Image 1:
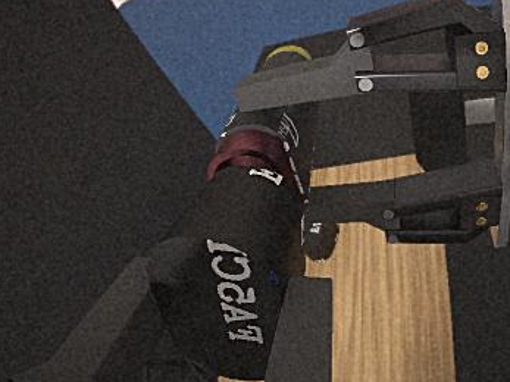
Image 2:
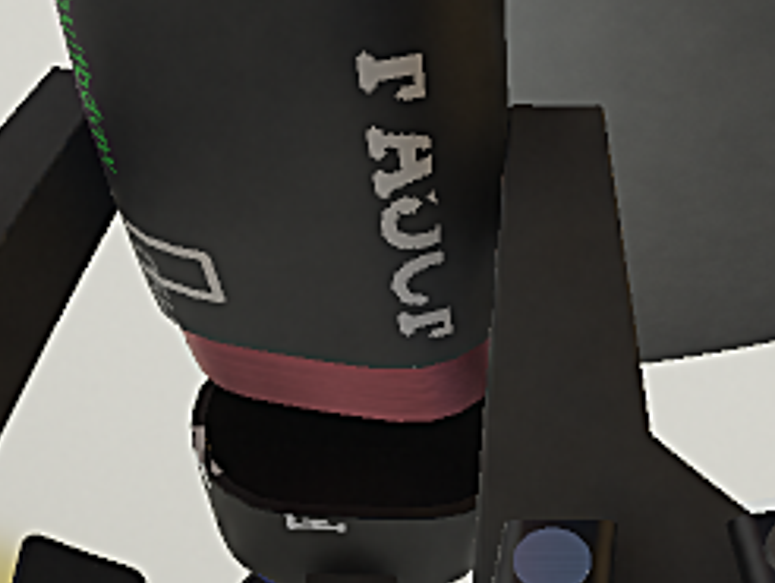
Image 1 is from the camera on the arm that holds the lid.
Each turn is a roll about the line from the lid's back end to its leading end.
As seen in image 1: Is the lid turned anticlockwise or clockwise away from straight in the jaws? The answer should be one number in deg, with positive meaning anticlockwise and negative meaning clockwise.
0
